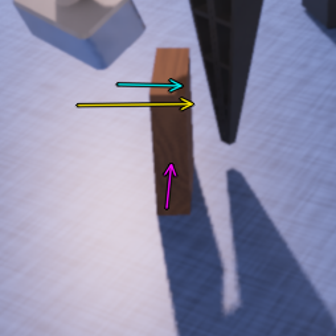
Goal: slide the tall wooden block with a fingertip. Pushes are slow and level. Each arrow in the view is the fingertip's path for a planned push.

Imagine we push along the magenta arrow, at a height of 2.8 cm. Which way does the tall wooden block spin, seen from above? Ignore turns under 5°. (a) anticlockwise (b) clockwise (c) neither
c
